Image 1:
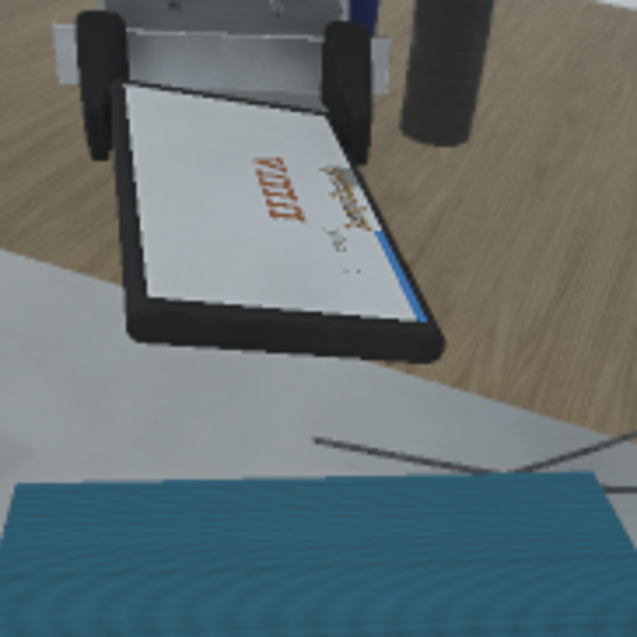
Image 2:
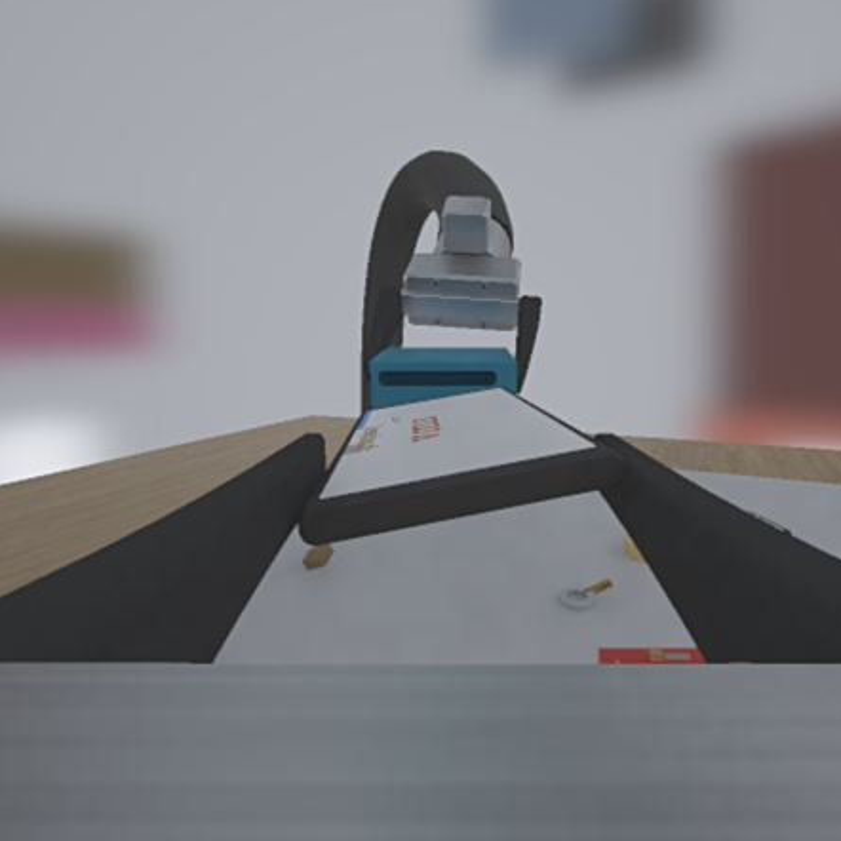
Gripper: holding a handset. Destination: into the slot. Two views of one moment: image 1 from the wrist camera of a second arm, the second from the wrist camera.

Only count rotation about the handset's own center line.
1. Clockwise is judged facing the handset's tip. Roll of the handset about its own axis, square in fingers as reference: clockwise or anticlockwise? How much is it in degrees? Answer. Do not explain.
Clockwise, 9°
